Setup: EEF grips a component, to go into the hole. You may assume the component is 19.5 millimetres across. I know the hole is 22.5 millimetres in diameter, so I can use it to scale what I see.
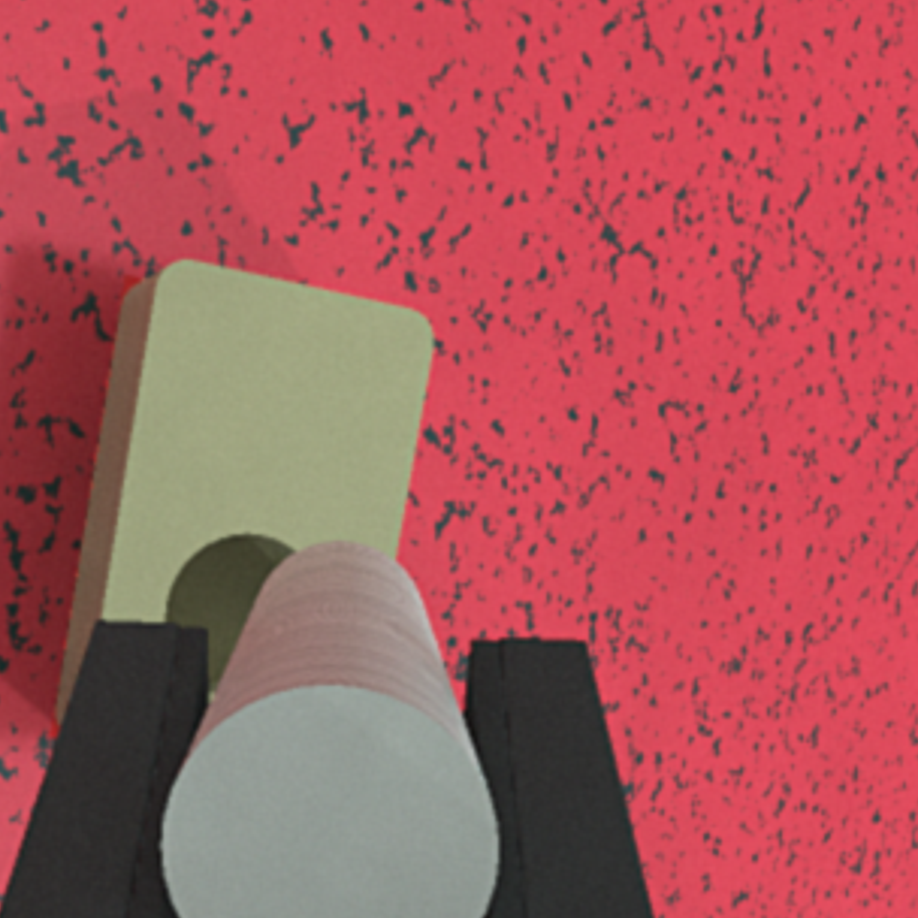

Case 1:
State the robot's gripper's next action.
Swing the component's back end 9° toward the top of the picture and 17° away from the viewer, pivoting on its tip. Move the component 2.2 mm toward the bottom of the picture. Then push it straight in.
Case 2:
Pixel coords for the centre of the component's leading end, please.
[338, 626]
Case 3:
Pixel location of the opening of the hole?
[246, 617]
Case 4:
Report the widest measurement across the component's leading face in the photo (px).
172 px
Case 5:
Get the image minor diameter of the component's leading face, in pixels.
169 px
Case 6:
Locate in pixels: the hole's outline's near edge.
[168, 593]
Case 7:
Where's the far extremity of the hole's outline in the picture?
[321, 640]
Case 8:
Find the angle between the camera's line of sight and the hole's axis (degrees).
16°
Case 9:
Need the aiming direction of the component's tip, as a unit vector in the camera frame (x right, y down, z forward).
[0.07, -0.18, 0.98]
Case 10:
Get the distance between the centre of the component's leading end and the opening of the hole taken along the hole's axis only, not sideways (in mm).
35.0 mm
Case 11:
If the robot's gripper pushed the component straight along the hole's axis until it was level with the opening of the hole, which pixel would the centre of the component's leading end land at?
[254, 602]
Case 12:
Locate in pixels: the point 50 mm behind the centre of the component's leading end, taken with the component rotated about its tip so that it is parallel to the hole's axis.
[535, 683]
